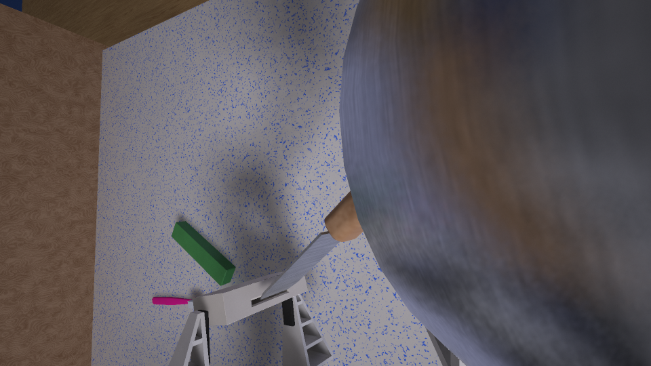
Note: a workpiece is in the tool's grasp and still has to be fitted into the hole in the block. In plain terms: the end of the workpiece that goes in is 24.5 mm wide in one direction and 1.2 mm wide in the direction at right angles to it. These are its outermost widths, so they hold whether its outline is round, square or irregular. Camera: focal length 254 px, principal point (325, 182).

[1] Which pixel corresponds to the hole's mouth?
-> (271, 295)
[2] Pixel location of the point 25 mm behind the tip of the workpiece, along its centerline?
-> (296, 272)
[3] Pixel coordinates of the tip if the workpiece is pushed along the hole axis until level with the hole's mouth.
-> (270, 294)
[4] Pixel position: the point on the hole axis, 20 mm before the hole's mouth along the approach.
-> (292, 292)
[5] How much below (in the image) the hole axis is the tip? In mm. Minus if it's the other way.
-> -0.7
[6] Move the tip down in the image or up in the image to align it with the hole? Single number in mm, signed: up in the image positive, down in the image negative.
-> -0.7
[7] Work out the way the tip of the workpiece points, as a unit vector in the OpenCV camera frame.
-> [-0.56, 0.67, 0.48]
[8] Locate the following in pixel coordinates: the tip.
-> (274, 293)
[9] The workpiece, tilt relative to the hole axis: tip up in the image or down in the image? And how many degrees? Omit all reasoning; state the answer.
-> 22 degrees down
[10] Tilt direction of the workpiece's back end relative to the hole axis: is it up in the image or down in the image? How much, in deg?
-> 22 degrees up
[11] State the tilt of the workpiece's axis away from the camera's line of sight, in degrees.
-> 37
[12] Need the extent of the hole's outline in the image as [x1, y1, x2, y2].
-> [252, 287, 288, 305]
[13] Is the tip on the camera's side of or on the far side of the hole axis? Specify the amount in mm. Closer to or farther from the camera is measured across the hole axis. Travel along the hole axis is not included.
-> 0.7 mm to the camera's side
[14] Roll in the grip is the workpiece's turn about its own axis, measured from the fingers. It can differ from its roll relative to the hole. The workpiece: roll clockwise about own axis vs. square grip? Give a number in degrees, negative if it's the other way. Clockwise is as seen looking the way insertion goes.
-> 0
